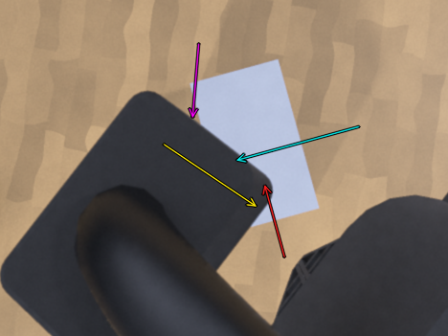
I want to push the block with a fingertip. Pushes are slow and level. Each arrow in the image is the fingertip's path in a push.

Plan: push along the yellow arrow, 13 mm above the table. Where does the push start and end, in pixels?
From (163, 144) to (255, 205)

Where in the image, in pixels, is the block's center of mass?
(254, 145)

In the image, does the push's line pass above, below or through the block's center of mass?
Below it

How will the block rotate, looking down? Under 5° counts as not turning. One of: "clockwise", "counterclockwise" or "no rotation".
counterclockwise
